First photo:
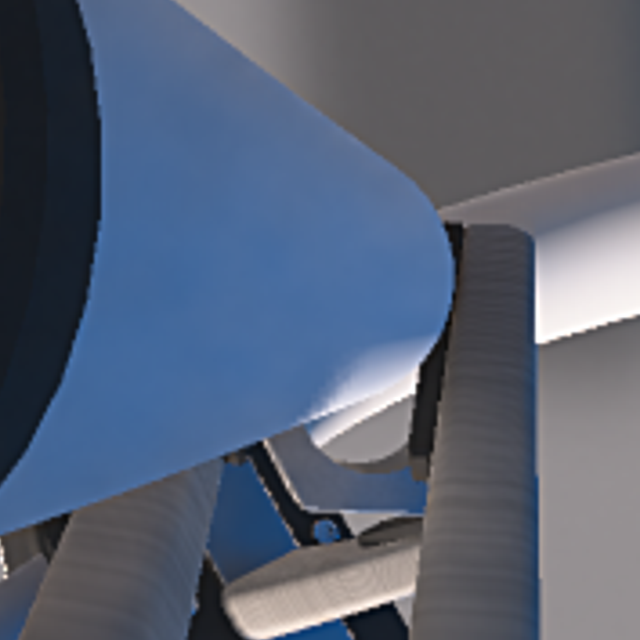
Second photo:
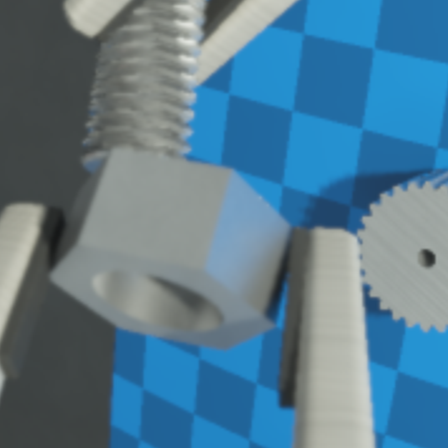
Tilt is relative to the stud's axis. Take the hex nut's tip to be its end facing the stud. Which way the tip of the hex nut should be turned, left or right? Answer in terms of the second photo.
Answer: It should be turned to the left.
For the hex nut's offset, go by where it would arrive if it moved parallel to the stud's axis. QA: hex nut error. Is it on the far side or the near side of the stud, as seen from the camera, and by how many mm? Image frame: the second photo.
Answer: Near side, 11.4 mm
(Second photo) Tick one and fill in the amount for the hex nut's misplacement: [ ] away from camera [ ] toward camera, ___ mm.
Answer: Toward camera, 11.4 mm
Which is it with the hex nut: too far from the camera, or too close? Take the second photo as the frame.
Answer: Too close to the camera, 11.4 mm.
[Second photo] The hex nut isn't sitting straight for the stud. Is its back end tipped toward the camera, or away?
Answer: Toward
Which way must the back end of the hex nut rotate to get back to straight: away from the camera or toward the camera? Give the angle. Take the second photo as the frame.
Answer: Away from the camera, 15.8°
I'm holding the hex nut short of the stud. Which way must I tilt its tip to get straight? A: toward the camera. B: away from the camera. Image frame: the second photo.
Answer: A
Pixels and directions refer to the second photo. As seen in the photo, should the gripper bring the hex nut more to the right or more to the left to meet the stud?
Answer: It should bring it more to the left.
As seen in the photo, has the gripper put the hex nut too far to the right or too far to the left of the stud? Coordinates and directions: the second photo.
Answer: It has put it too far to the right.
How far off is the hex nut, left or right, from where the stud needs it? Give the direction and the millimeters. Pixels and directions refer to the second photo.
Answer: 7.5 mm right
